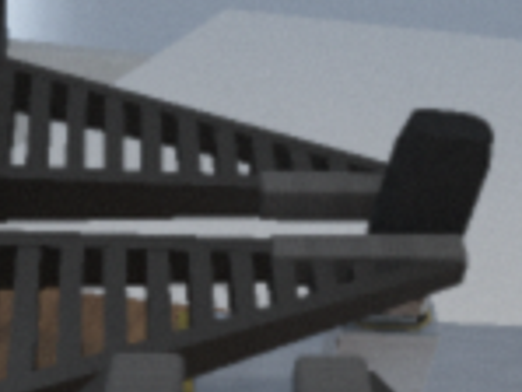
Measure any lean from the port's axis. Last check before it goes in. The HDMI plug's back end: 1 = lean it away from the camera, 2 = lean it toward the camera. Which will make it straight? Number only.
2
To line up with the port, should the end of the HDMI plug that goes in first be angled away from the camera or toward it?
away
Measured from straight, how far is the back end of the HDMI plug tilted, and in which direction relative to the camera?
6°, away from the camera
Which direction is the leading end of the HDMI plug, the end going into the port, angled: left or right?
left
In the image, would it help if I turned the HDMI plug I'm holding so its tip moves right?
Yes
